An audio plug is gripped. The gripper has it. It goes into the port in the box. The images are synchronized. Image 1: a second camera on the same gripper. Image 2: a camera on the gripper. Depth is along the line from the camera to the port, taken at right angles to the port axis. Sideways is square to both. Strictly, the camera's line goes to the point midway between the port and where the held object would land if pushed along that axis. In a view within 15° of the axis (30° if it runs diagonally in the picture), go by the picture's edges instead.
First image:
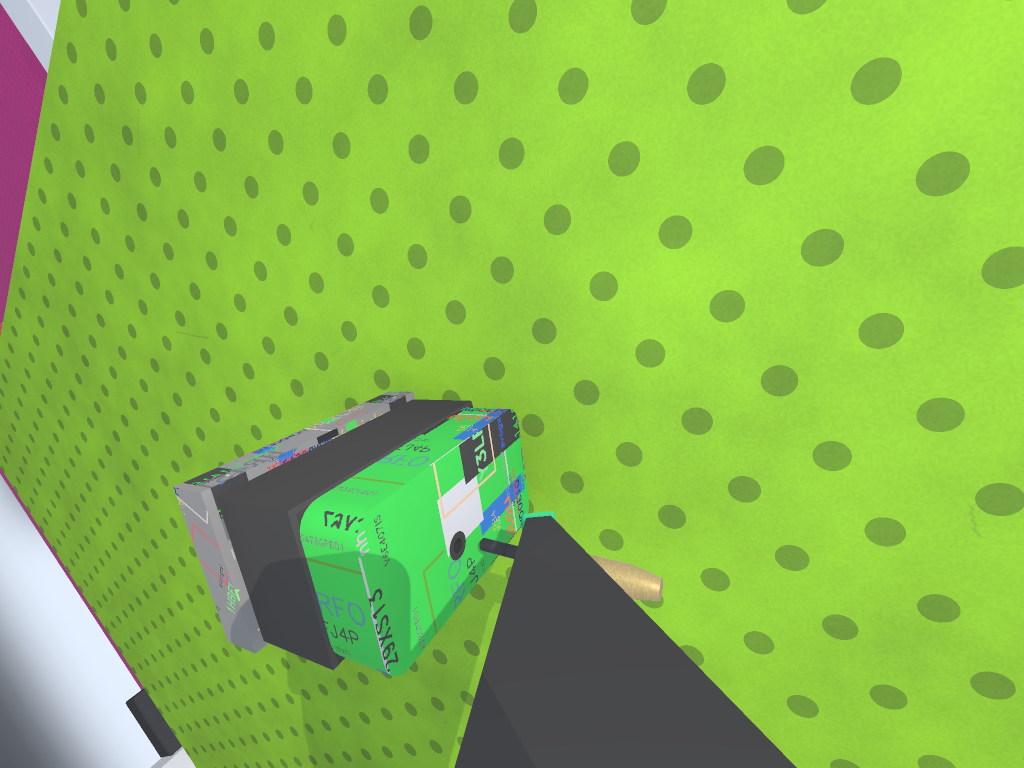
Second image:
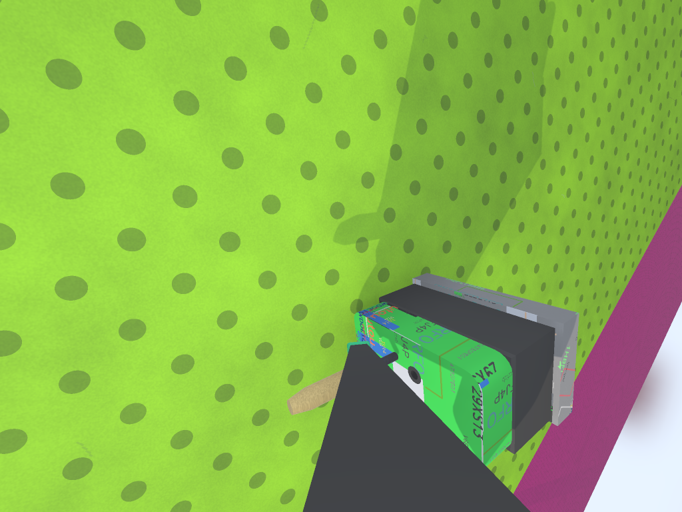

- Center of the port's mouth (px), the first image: (457, 545)
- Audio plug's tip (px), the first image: (481, 543)
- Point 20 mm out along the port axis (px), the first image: (526, 559)
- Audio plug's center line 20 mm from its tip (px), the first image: (546, 560)
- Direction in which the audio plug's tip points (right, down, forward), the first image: [-0.88, -0.05, 0.47]
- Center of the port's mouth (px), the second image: (414, 374)
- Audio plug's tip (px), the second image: (396, 355)
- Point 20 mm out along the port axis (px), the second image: (375, 397)
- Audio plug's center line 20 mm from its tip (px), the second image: (357, 374)
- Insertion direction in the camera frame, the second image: [0.84, -0.24, 0.48]
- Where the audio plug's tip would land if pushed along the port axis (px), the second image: (398, 354)
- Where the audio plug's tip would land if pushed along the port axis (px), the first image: (478, 543)
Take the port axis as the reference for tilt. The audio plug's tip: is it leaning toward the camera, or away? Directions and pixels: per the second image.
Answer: away
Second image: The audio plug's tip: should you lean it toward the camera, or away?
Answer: toward
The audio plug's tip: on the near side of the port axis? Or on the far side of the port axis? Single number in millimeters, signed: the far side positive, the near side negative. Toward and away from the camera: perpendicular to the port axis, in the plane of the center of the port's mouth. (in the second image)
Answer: 3
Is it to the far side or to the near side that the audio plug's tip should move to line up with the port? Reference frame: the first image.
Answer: Near side
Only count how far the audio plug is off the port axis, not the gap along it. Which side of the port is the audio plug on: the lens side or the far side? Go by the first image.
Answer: the far side
